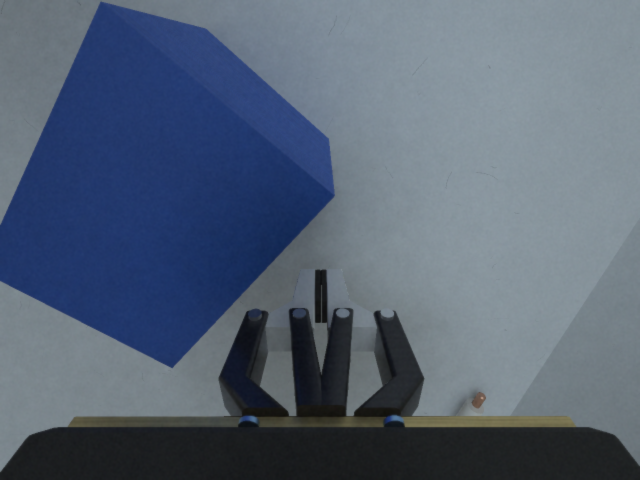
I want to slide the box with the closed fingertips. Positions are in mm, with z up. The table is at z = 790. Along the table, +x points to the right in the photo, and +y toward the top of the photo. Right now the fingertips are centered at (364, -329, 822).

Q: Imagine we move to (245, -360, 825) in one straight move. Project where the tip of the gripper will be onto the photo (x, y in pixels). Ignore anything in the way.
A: (68, 338)

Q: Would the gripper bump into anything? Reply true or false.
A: true
